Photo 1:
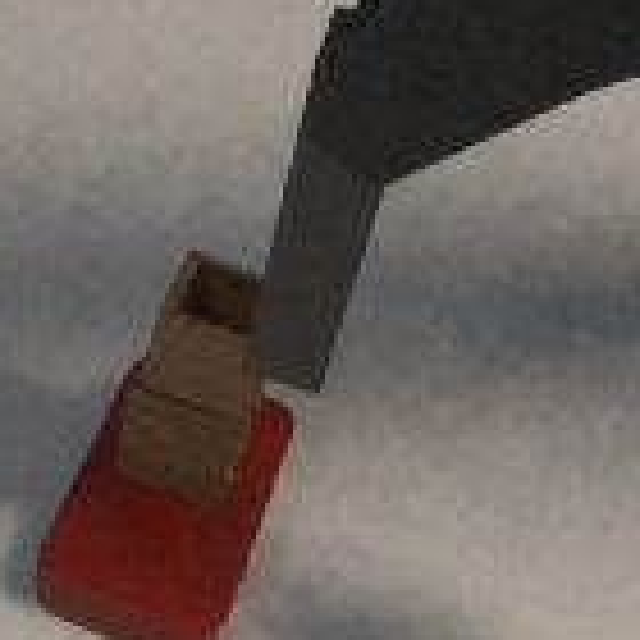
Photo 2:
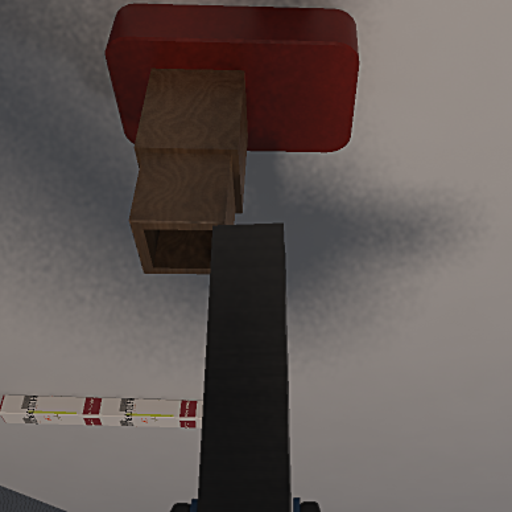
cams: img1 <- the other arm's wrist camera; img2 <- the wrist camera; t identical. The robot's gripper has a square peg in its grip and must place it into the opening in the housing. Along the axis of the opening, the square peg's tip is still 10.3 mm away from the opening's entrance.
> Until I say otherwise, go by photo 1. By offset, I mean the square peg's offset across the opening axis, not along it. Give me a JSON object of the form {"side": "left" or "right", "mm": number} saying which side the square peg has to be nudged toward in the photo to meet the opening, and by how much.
{"side": "left", "mm": 16}
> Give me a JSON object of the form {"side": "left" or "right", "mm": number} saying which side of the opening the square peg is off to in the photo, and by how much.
{"side": "right", "mm": 16}
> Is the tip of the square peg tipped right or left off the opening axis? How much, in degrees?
Right, 2.6 degrees
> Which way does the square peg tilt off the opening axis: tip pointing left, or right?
Right
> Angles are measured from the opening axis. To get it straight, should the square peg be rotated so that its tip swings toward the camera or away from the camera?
Toward the camera
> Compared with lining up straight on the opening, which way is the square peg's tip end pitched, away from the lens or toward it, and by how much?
Away from the lens, 1.8°
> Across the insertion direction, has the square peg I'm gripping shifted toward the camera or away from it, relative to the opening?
It has shifted toward the camera.
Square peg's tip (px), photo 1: [288, 354]
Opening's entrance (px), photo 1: [224, 298]
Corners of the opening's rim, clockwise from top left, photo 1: [199, 260], [272, 286], [251, 338], [174, 311]
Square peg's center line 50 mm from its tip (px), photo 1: [340, 170]
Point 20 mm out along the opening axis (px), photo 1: [242, 233]
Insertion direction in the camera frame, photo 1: [-0.11, 0.67, 0.74]
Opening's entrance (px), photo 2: [182, 249]
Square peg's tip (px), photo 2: [250, 243]
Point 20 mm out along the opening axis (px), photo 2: [172, 316]
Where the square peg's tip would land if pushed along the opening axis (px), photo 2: [252, 209]
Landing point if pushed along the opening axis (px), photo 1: [277, 386]
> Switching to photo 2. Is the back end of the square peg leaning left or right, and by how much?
Right, 2.3°
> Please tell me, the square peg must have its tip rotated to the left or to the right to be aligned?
To the right.
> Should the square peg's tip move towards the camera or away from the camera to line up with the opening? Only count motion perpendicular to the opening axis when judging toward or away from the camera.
Away
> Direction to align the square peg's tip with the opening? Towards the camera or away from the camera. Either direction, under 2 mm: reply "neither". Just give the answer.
Away
